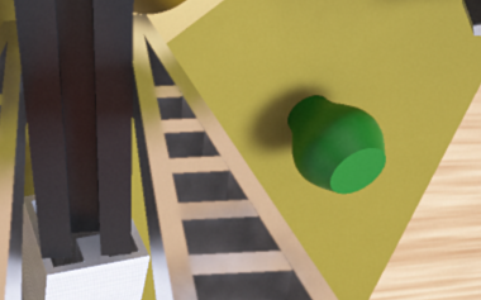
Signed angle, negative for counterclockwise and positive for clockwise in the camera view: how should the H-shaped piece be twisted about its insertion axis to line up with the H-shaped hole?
-14.9°

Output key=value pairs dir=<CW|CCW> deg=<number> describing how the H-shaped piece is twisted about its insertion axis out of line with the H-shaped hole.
dir=CW deg=14.9

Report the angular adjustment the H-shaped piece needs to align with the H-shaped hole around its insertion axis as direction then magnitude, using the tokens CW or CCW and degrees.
CCW 14.9

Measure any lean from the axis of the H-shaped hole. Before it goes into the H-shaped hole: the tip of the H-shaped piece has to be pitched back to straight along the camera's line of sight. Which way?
Toward the lens

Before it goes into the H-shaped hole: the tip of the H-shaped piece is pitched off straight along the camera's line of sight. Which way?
Away from the lens

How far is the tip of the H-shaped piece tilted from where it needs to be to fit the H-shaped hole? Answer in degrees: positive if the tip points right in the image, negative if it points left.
+6.5°

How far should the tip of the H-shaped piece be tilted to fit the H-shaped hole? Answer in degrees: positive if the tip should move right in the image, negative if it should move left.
-6.5°

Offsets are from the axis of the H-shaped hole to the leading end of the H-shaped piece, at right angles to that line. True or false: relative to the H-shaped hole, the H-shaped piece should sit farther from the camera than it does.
True
